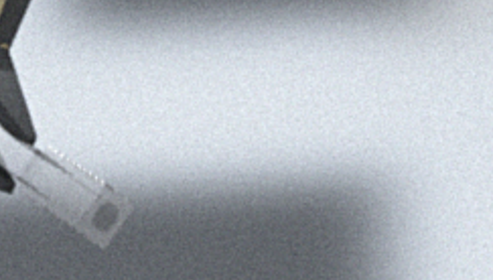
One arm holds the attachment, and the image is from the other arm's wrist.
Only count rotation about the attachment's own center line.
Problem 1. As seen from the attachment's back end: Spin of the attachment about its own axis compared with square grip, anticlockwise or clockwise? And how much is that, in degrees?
Anticlockwise, 16 degrees
